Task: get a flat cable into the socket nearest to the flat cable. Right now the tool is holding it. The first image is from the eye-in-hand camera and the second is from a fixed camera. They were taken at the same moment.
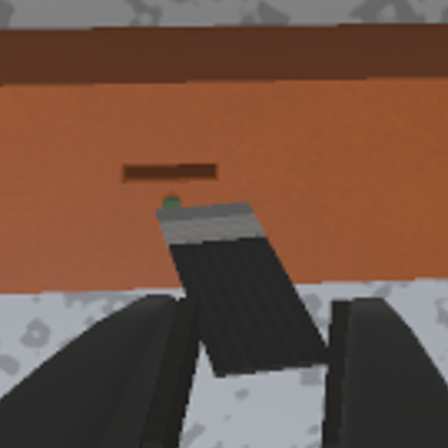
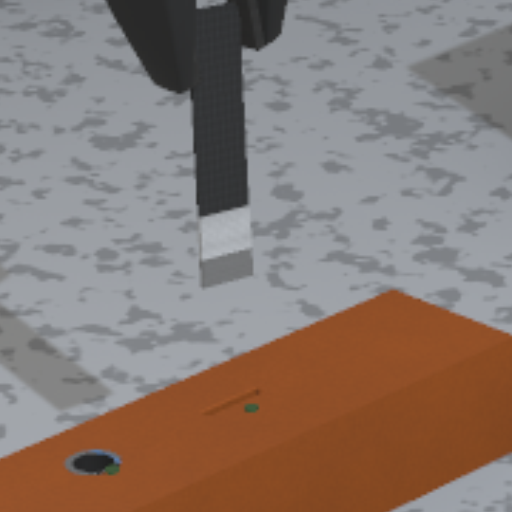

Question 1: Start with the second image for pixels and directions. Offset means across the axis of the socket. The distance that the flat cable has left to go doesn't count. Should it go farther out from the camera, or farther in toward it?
Farther in toward the camera, 5 mm.
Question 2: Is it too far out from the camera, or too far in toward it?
Too far out from the camera, 5 mm.
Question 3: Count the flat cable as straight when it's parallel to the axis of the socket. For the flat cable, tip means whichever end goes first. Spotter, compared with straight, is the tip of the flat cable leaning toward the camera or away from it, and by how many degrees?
Toward the camera, 10°
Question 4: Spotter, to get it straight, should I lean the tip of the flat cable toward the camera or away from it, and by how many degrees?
Away from the camera, 10°
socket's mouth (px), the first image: (170, 172)
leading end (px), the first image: (202, 208)
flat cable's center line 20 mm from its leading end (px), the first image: (235, 280)
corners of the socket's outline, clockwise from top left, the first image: (123, 167), (215, 164), (216, 178), (124, 180)
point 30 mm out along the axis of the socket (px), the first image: (173, 306)
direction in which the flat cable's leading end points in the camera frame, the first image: [-0.24, -0.43, 0.87]
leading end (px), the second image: (227, 281)
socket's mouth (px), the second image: (232, 401)
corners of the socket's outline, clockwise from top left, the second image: (201, 411), (255, 387), (263, 390), (209, 414)
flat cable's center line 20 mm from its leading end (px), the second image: (219, 140)
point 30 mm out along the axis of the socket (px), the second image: (220, 203)
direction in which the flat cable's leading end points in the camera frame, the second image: [0.02, 0.95, 0.31]
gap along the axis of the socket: 16 mm
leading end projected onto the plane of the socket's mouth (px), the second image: (233, 386)
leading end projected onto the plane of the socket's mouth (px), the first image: (198, 144)
